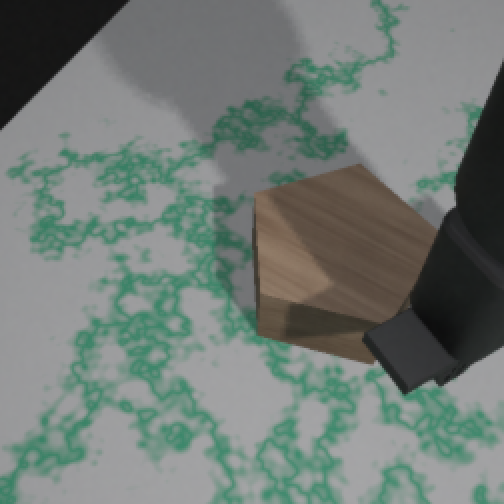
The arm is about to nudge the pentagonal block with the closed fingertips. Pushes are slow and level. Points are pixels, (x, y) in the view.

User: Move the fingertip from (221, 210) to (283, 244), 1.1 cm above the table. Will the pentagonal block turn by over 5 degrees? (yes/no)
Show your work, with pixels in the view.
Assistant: In the view, it goes mostly right.
The center of mass is at (335, 262). Projected to the push's height, it's at (334, 270).
The push's line passes through the center of mass.
Pushing right, through the center of mass, slides it with almost no turn.
Answer: no
